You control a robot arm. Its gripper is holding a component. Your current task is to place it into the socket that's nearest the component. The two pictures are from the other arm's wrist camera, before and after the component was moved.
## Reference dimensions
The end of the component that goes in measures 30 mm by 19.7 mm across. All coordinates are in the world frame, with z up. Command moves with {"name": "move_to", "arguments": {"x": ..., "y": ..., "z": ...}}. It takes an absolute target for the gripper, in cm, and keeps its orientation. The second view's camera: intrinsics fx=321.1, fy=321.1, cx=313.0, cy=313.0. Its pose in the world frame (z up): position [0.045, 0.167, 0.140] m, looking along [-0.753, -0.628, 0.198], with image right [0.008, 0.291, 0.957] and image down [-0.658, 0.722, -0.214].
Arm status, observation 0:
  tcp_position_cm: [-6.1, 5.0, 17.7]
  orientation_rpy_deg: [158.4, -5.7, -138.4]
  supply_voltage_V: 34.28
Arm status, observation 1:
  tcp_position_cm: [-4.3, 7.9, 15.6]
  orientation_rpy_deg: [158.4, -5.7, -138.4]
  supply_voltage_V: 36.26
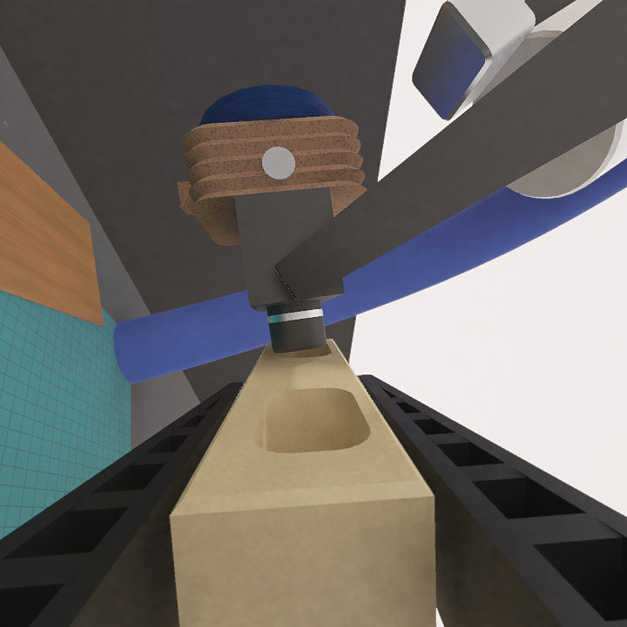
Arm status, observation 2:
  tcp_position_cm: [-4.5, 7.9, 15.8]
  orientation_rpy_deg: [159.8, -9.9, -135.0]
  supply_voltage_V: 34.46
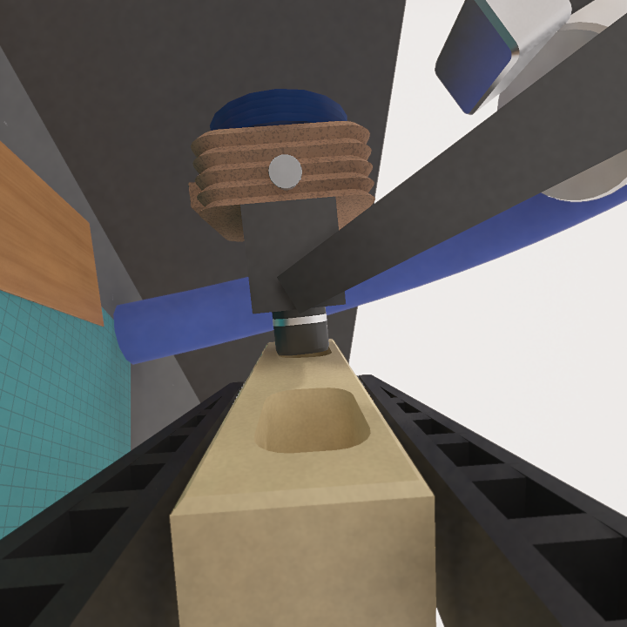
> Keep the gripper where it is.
{"name": "move_to", "arguments": {"x": -4.5, "y": 7.9, "z": 15.8}}
